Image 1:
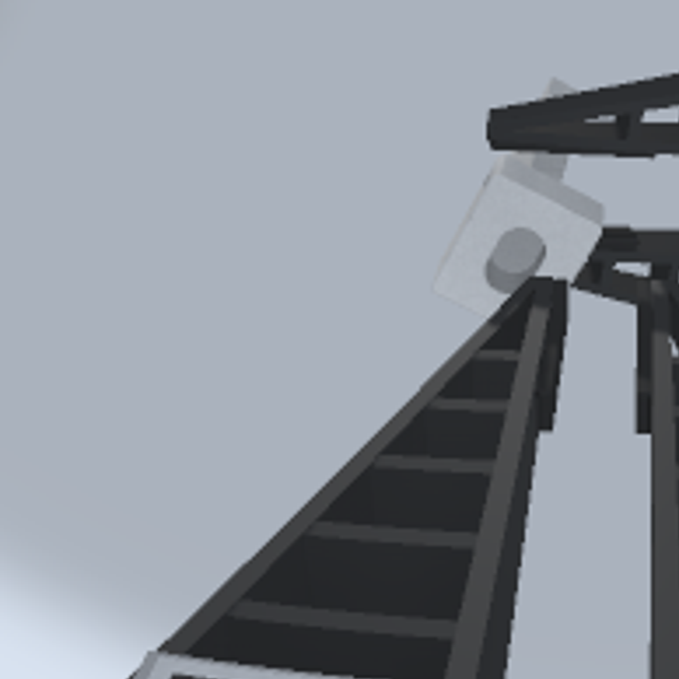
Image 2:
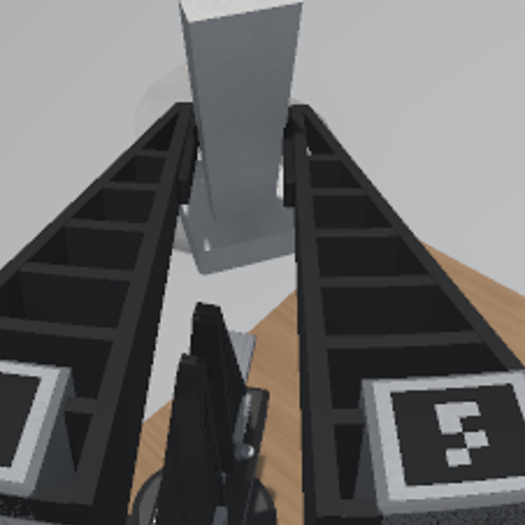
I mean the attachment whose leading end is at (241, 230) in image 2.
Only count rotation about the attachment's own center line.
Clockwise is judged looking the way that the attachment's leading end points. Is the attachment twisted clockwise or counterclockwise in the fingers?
counterclockwise

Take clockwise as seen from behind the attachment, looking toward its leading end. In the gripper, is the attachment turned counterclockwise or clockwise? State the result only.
counterclockwise

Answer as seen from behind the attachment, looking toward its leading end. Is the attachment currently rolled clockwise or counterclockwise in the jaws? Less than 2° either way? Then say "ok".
counterclockwise
